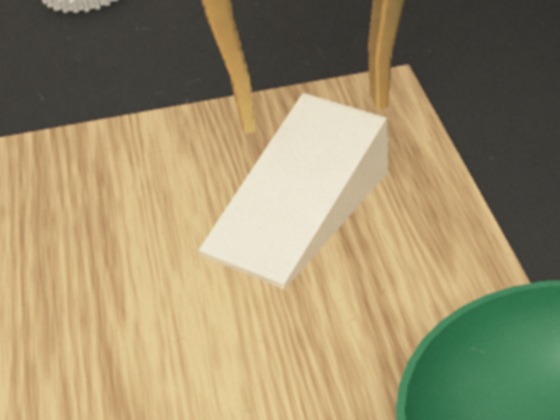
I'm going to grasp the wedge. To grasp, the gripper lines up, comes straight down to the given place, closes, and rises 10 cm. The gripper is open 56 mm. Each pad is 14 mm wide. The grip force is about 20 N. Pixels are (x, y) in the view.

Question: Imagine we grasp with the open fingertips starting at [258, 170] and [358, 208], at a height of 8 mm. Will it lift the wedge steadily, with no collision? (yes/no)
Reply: yes
